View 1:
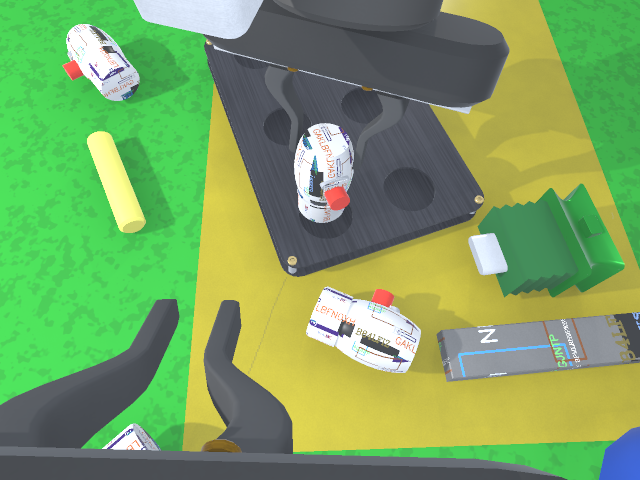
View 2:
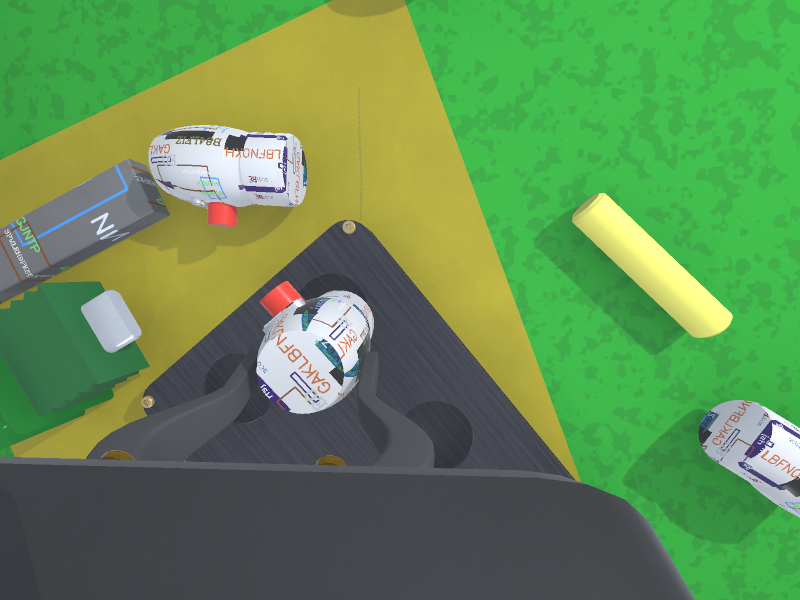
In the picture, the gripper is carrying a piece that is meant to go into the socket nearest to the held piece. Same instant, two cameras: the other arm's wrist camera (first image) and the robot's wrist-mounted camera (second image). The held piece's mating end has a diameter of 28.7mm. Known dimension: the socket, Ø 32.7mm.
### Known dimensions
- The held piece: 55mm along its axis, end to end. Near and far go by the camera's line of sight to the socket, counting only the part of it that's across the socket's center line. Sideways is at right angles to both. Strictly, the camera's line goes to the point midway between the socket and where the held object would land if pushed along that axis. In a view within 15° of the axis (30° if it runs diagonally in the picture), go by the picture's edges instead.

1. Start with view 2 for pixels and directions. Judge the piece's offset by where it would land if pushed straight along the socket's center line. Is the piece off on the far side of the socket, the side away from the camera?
No

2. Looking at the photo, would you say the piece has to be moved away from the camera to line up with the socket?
Yes

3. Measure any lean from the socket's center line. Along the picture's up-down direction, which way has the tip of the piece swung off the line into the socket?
Upward

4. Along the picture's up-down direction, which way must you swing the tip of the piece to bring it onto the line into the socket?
Downward

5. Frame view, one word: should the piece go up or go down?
up

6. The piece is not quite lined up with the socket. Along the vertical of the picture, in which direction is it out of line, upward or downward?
Downward
